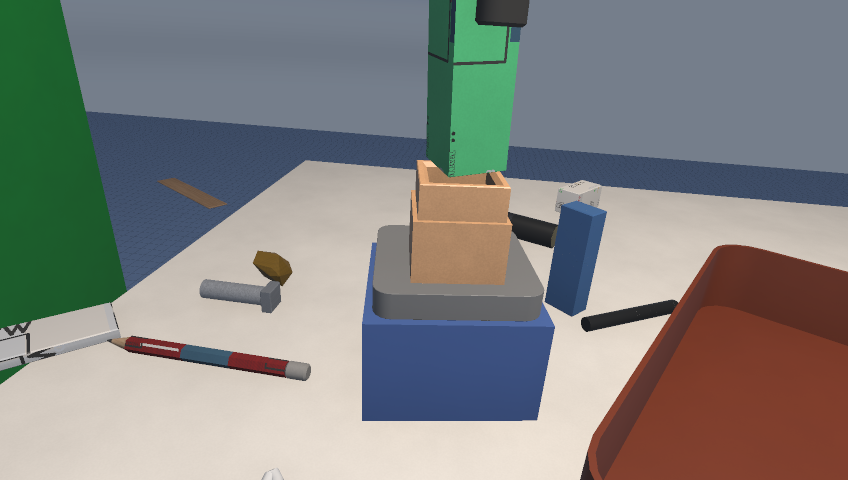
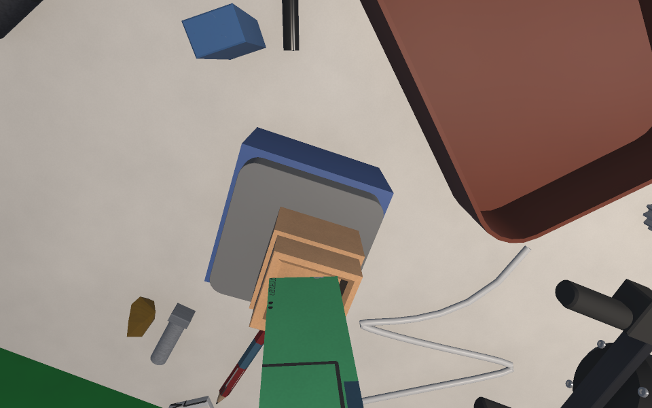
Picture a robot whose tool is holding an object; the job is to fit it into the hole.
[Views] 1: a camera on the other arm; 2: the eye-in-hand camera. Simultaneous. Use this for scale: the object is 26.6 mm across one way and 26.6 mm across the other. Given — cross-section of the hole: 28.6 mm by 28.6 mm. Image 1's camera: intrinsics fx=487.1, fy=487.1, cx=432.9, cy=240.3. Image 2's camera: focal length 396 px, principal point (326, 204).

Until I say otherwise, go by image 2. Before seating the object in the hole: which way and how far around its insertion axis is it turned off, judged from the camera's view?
counterclockwise 18°
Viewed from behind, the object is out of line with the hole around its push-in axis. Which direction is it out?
Counterclockwise
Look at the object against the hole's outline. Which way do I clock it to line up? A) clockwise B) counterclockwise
A
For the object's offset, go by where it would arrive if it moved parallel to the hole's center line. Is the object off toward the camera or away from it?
toward
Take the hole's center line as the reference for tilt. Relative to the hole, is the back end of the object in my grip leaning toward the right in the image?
Yes
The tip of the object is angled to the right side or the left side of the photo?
It is angled to the left side.
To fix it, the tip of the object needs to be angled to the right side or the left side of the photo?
It needs to be angled to the right side.
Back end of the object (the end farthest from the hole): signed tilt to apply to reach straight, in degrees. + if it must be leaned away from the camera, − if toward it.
-3°
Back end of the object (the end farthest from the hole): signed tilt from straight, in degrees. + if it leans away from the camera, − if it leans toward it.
3°
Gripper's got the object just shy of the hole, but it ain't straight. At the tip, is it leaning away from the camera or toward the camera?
Toward
